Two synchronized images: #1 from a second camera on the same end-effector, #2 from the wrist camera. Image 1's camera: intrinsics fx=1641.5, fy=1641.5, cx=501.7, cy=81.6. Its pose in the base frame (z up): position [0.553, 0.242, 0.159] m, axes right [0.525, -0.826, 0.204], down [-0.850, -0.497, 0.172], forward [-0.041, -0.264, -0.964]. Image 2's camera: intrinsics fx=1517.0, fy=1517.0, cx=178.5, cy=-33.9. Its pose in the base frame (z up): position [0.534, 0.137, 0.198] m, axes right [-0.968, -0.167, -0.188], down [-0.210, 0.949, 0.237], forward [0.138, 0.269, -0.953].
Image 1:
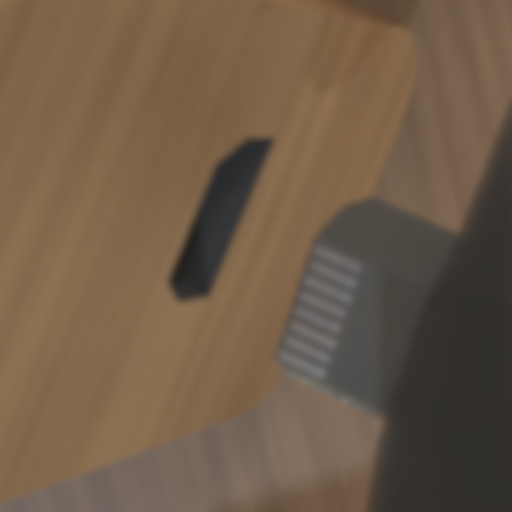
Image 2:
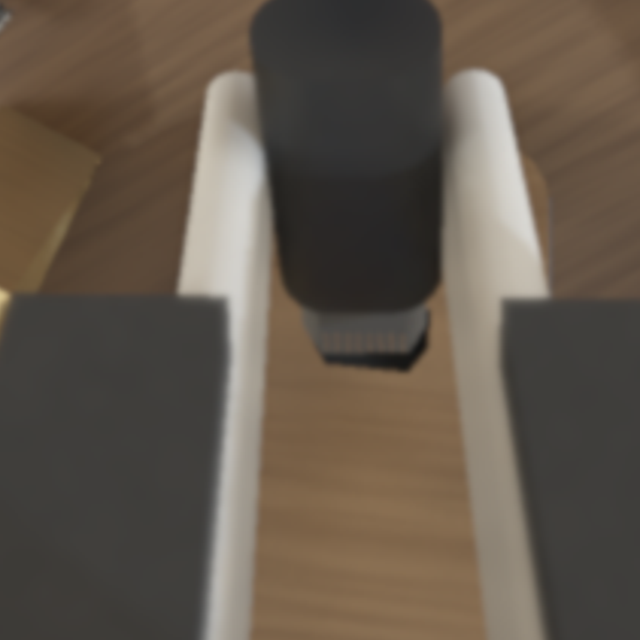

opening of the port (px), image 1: (217, 220)
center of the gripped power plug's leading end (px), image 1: (317, 287)
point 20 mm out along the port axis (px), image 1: (445, 336)
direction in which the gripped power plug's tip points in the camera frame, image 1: [-0.89, -0.36, 0.27]
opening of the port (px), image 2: (369, 335)
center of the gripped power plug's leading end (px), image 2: (364, 320)
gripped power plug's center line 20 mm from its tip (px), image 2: (356, 208)
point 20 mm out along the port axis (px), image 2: (370, 233)
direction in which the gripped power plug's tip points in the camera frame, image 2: [0.12, 0.72, 0.69]
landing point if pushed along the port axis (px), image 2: (363, 375)
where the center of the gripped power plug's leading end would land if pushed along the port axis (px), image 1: (187, 221)
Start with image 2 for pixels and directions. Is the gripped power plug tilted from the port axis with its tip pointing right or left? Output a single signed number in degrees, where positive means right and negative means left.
2.4
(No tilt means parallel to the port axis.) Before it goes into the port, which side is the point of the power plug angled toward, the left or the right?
It's angled toward the right.
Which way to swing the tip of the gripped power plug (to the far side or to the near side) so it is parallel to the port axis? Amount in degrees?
0.2° to the far side
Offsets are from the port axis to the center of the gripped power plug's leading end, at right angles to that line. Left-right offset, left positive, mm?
0.6 mm
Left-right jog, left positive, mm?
-0.6 mm
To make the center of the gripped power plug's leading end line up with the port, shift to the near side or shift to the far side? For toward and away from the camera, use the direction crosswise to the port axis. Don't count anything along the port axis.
far side
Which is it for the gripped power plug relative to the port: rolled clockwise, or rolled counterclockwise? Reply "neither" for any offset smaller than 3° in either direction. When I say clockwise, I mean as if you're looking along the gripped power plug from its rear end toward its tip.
counterclockwise
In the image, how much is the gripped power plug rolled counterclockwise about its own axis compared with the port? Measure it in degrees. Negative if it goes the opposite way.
6.2
